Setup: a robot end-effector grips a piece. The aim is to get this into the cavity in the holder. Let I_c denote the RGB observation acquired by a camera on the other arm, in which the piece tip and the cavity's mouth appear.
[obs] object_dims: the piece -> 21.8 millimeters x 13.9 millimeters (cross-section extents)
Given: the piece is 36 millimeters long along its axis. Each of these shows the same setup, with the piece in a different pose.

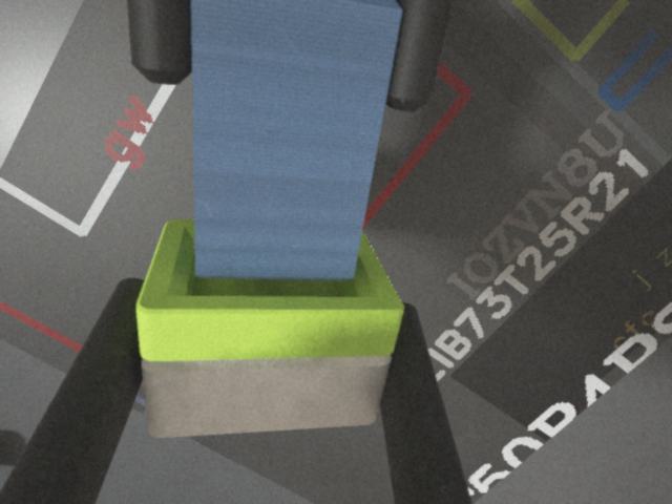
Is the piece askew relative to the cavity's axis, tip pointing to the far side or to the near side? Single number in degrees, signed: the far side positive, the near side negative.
0
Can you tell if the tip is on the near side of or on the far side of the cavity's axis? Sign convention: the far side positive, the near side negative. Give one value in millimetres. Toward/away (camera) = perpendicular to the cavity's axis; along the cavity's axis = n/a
0.0
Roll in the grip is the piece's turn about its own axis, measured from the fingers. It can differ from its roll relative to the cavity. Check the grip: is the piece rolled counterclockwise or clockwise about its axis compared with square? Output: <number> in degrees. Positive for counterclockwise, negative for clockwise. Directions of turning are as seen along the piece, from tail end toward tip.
0
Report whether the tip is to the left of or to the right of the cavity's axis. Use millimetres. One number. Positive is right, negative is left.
0.0
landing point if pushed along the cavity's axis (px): [273, 259]
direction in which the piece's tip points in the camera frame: [-0.14, 0.88, 0.46]
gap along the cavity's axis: 0.2 mm

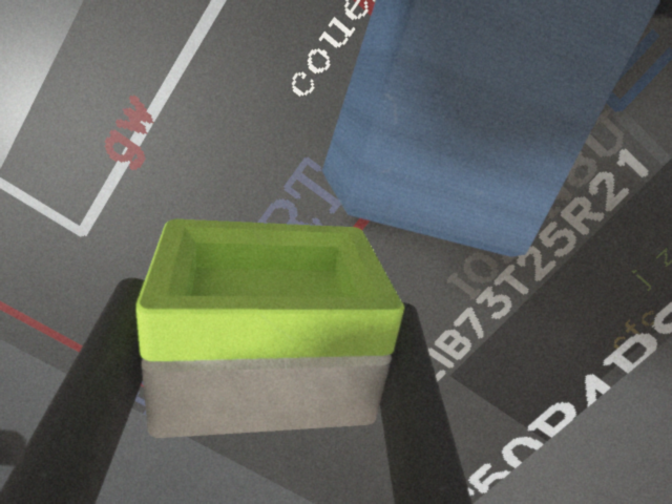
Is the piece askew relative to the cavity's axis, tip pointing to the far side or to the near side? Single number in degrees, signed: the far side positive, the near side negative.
-6
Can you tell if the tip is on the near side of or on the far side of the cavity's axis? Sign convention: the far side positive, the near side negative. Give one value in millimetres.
-9.7
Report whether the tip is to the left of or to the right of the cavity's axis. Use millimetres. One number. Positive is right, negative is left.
17.8
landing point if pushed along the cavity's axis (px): [391, 313]
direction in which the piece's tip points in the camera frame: [-0.31, 0.88, 0.35]
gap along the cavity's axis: 14.1 mm

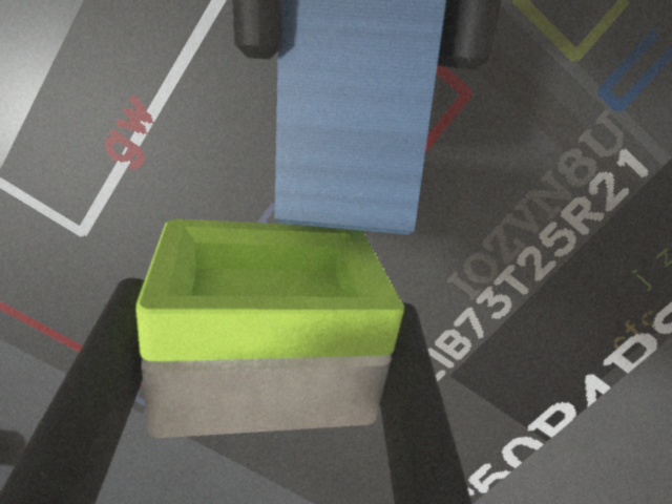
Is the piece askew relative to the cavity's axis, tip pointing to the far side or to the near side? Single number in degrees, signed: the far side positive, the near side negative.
-8
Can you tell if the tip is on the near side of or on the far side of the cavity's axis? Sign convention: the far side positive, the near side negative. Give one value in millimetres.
10.0
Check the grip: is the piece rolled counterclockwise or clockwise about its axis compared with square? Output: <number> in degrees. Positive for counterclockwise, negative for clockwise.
-16
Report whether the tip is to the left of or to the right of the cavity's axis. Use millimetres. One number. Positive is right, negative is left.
10.8
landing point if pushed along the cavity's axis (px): [342, 239]
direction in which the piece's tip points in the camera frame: [-0.07, 0.94, 0.34]
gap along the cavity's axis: 4.0 mm

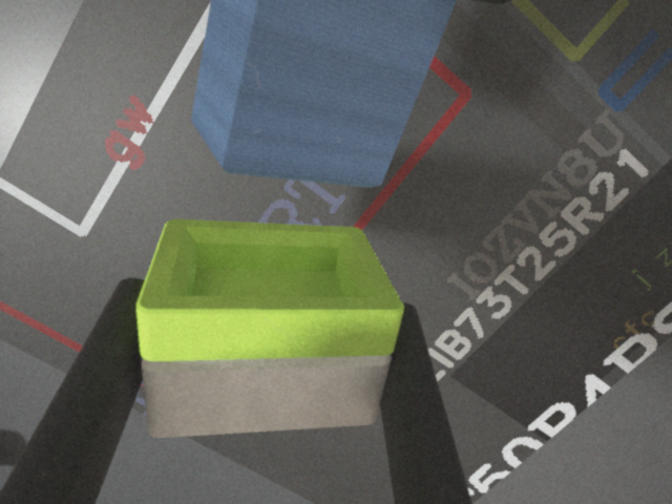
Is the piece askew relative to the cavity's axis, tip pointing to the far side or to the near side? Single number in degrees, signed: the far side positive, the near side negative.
3
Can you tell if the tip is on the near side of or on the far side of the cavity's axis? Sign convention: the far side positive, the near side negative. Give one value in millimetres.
-2.4
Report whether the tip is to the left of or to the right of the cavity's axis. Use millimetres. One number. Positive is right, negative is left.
0.6
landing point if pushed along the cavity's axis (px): [277, 267]
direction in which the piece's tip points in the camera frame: [-0.32, 0.82, 0.47]
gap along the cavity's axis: 16.4 mm

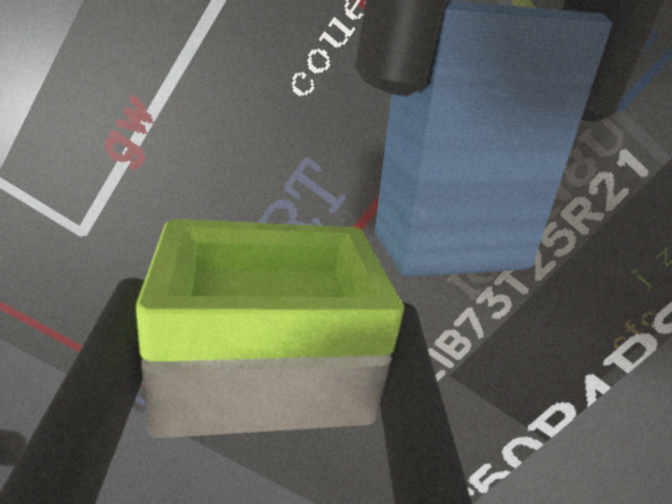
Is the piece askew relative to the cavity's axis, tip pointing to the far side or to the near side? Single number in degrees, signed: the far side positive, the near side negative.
2
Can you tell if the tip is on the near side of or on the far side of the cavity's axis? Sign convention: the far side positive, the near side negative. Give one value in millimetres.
9.6
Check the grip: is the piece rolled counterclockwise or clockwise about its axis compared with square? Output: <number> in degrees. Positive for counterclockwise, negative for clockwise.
-2
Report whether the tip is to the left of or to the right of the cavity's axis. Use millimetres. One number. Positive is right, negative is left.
27.2
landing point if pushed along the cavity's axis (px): [445, 263]
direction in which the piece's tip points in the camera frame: [-0.07, 0.88, 0.48]
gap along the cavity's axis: 1.7 mm
